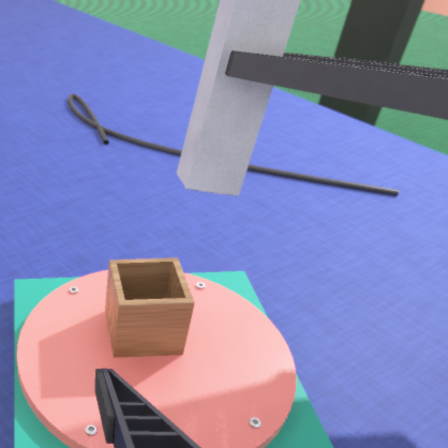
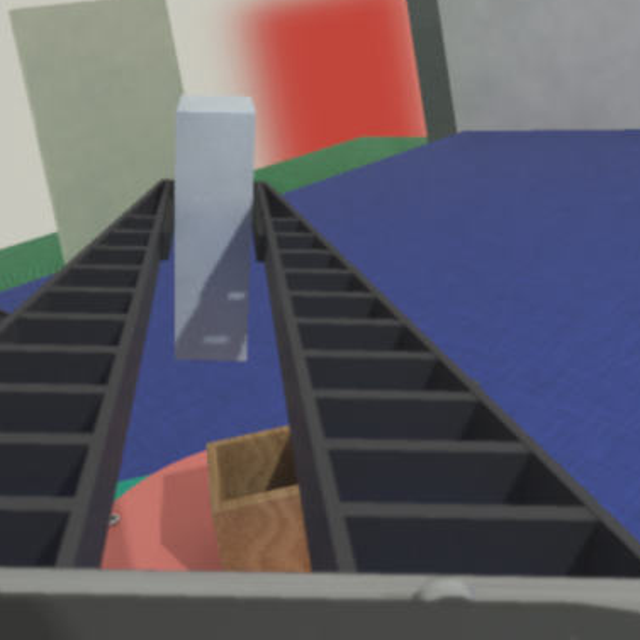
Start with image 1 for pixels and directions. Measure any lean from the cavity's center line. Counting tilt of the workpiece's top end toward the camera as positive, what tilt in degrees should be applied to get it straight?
13°
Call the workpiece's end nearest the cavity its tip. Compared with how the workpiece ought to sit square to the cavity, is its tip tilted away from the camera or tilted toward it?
Toward it
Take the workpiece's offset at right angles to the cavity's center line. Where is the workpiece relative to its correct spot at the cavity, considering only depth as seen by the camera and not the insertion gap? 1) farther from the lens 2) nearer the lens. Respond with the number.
2
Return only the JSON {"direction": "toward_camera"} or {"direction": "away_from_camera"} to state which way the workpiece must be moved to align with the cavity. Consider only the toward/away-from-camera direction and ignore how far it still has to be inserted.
{"direction": "away_from_camera"}
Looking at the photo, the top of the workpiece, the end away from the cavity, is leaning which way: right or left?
right
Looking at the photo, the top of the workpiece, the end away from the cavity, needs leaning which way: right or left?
left
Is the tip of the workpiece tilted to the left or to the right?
The tip is tilted to the left.
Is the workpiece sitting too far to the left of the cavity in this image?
No
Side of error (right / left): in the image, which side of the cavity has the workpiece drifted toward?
Right
